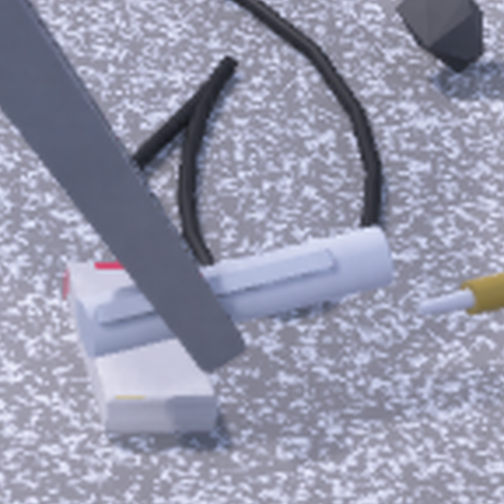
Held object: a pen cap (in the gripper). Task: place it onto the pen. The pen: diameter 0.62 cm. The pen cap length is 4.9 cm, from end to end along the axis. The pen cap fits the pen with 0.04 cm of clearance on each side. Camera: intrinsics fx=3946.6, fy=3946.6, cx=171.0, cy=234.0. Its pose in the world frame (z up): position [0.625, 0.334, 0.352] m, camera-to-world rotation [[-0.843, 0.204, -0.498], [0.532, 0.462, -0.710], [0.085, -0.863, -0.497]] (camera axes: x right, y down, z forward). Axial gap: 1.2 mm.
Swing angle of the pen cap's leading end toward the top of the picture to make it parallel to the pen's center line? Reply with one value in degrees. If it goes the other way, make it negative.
-2
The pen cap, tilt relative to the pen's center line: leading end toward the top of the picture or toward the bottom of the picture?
up
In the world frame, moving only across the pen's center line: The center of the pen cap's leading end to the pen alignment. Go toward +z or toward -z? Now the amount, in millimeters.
4.7 mm -z
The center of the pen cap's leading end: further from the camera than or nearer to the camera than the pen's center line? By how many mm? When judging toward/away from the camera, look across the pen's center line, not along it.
5.2 mm further
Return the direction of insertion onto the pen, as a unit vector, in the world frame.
[-1.00, 0.06, 0.00]
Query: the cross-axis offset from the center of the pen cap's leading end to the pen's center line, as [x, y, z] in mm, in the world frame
[0.6, 9.7, -4.7]
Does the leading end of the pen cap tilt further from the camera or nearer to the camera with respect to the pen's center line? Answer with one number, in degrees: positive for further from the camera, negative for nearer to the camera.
-14
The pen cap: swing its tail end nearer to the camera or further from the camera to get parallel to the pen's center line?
nearer
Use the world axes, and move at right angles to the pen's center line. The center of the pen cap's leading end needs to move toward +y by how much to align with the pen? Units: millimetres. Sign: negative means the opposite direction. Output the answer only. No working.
9.7
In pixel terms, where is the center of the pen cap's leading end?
[383, 255]
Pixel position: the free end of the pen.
[419, 309]
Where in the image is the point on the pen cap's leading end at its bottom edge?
[390, 285]
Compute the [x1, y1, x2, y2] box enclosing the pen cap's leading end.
[372, 225, 394, 285]
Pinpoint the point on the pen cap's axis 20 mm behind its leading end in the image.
[263, 284]
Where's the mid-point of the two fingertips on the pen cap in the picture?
[211, 332]
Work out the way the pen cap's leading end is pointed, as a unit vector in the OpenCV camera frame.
[0.95, -0.23, 0.23]
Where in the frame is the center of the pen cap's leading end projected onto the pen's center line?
[412, 311]
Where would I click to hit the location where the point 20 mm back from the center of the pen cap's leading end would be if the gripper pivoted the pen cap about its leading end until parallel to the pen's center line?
[273, 278]
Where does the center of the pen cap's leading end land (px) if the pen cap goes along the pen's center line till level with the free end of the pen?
[389, 254]
